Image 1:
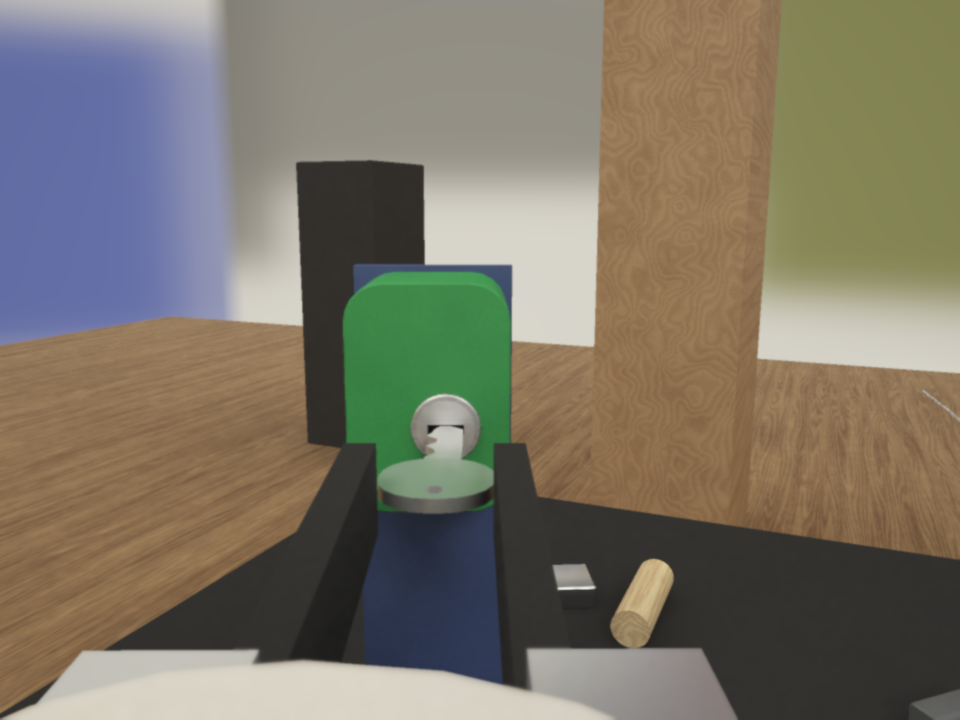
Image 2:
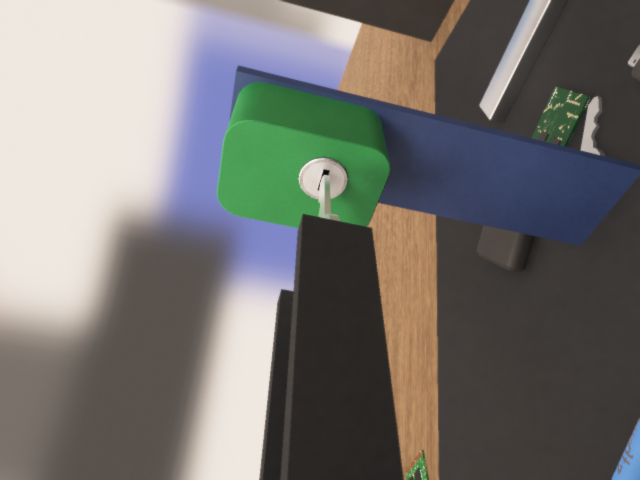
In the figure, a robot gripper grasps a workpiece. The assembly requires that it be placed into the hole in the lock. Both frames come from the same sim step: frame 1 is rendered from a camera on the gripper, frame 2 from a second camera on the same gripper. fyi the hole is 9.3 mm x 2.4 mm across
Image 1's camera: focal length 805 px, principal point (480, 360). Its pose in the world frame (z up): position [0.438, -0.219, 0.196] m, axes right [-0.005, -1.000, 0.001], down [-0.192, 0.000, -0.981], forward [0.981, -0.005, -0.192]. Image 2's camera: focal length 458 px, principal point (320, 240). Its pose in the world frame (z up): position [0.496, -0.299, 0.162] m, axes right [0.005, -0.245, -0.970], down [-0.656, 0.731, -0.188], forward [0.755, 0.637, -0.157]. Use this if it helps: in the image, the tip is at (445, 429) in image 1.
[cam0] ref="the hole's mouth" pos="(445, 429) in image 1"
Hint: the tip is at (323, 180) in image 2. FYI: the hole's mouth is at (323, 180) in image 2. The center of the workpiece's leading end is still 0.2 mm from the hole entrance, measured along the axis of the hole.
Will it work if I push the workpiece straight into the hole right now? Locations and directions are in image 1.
Yes. It's lined up and straight, so guide it straight in.
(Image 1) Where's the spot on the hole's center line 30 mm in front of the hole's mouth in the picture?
(440, 468)
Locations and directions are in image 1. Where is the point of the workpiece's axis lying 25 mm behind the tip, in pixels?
(440, 462)
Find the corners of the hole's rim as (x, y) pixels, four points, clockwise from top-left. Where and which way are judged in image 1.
(427, 424), (464, 424), (464, 433), (427, 433)
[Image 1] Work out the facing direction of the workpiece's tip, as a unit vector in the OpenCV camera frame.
[0.00, -0.20, 0.98]
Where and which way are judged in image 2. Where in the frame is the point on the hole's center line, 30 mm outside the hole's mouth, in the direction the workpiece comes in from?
(323, 234)
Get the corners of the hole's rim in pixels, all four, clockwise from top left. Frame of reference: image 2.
(323, 168), (330, 170), (323, 191), (317, 190)
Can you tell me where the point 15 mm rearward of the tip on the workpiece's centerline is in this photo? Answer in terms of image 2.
(324, 206)
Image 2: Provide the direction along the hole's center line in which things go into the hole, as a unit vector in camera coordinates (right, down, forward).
[0.00, -0.66, 0.75]
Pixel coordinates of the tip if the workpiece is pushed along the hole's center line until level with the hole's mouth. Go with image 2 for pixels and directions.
(323, 180)
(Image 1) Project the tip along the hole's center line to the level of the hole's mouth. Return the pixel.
(445, 429)
